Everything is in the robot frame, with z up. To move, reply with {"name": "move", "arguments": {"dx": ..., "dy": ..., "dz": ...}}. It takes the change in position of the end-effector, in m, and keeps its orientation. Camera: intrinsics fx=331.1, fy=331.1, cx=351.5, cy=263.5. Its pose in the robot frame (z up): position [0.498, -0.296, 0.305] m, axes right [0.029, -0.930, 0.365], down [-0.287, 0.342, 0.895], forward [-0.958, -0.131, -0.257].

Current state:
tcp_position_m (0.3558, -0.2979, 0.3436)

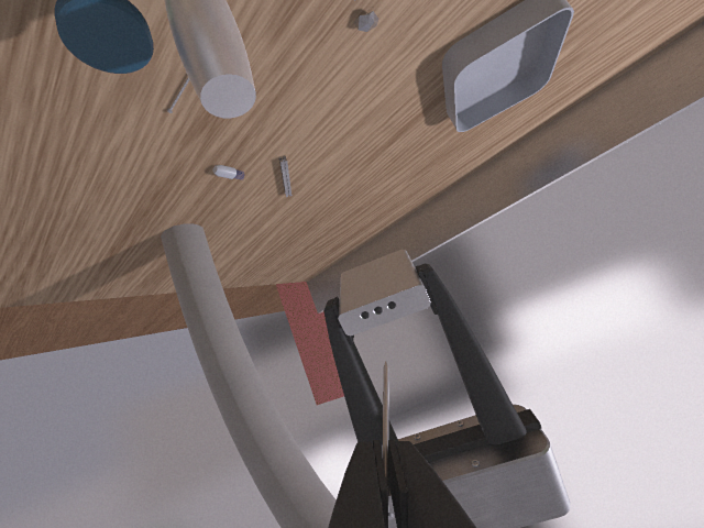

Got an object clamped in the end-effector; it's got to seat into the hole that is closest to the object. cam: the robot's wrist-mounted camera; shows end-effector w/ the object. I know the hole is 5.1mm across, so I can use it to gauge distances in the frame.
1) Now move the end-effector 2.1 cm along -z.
{"name": "move", "arguments": {"dx": 0.0000, "dy": 0.0000, "dz": -0.0210}}
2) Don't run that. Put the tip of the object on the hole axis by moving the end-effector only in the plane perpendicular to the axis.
{"name": "move", "arguments": {"dx": 0.0018, "dy": -0.0007, "dz": -0.0022}}
